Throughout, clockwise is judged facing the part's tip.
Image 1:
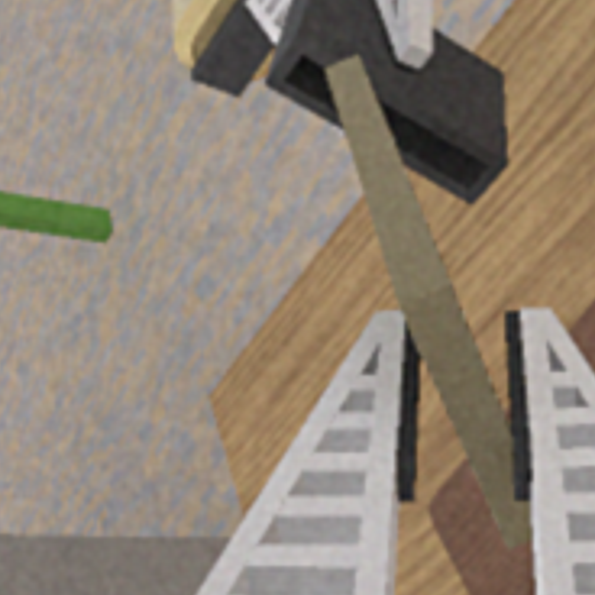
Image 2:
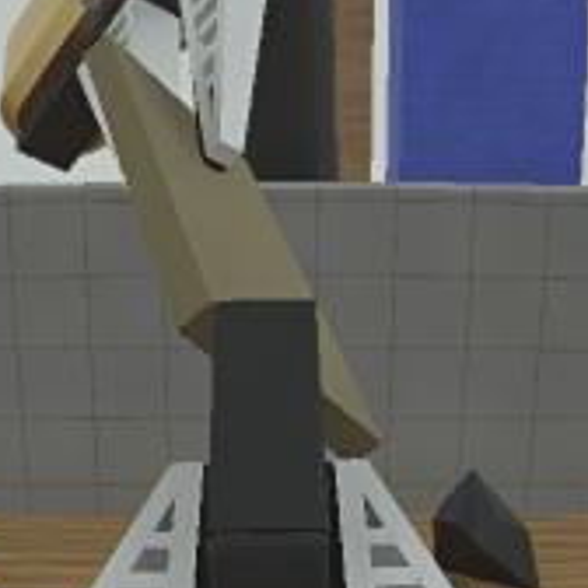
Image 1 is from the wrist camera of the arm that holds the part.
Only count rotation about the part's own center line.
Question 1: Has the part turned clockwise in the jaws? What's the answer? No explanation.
Yes

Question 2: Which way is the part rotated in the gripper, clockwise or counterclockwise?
Clockwise
